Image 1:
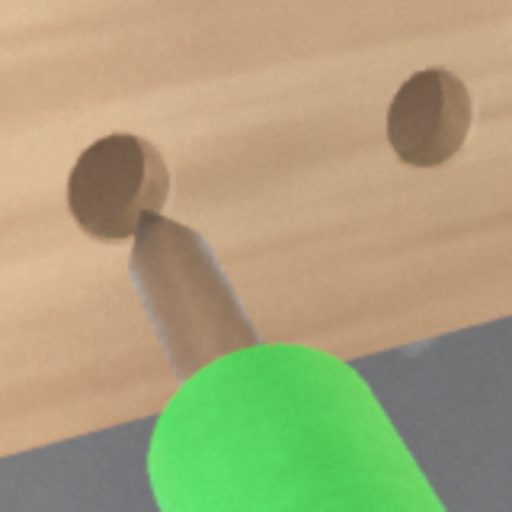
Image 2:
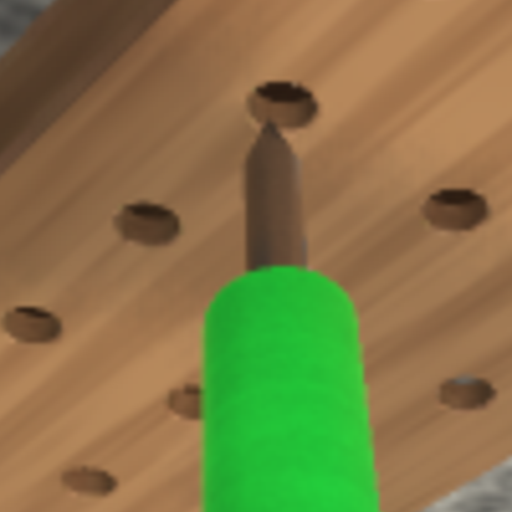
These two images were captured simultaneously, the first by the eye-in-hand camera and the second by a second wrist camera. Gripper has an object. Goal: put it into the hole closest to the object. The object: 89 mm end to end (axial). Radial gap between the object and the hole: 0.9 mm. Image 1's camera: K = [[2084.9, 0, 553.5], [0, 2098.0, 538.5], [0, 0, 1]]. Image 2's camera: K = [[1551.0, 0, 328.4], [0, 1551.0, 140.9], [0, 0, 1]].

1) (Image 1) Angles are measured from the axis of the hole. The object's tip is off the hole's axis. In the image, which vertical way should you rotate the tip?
Down
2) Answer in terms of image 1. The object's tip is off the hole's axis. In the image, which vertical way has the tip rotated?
Up
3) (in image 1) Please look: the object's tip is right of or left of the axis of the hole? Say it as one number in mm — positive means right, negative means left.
0.4
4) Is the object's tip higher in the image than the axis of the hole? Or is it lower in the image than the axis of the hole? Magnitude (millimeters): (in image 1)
1.2 mm lower
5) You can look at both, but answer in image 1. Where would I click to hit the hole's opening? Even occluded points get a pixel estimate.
[121, 188]
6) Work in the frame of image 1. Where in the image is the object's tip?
[145, 214]
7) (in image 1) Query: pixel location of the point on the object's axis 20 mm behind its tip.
[211, 342]
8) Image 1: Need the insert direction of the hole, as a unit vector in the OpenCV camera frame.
[-0.56, -0.39, 0.73]
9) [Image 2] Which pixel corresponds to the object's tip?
[269, 123]
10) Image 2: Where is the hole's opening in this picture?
[282, 108]
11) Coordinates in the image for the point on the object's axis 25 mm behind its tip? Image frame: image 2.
[277, 266]
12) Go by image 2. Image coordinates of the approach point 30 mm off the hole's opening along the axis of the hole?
[268, 333]
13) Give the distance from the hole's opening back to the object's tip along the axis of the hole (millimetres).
2.7
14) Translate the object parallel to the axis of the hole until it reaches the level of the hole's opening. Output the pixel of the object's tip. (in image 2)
[270, 105]
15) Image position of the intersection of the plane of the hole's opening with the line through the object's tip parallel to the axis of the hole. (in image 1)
[129, 203]
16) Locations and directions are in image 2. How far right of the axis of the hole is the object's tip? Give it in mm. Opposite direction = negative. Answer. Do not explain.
-1.2
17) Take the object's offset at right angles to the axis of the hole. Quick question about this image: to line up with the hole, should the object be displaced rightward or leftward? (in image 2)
It should be displaced rightward.
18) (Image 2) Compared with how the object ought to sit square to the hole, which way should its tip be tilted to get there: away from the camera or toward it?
Toward it
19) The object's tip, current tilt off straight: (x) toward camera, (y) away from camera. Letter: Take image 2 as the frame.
y
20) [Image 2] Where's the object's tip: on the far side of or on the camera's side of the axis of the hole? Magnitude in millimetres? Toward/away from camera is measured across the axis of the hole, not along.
0.4 mm to the camera's side
